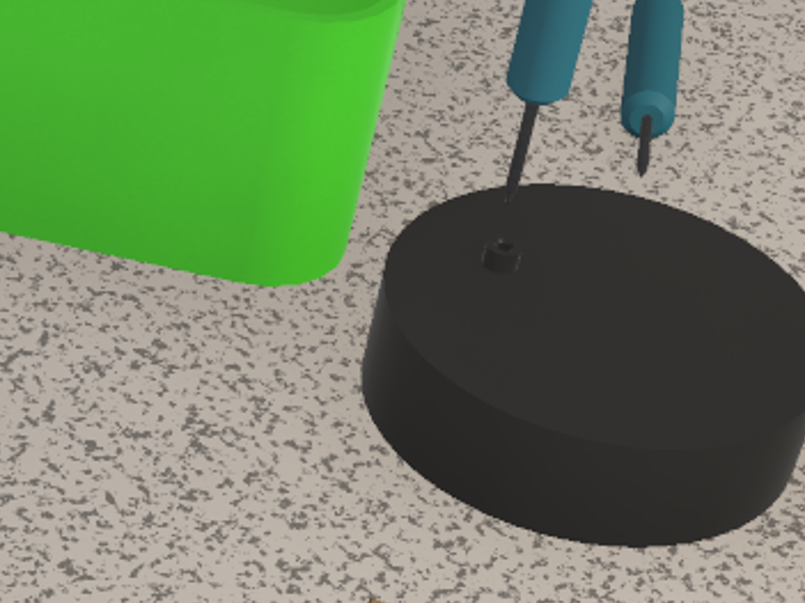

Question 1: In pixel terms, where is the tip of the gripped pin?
x=507, y=203
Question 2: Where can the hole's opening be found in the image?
x=504, y=245
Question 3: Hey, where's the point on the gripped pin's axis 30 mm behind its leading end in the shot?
x=545, y=52
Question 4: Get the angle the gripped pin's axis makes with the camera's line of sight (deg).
58°
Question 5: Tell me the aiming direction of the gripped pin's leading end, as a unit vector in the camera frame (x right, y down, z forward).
[-0.09, 0.70, 0.71]
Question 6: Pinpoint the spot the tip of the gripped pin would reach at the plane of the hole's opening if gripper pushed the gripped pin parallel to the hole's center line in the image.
x=497, y=240
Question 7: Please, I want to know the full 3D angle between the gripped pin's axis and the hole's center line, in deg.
1°
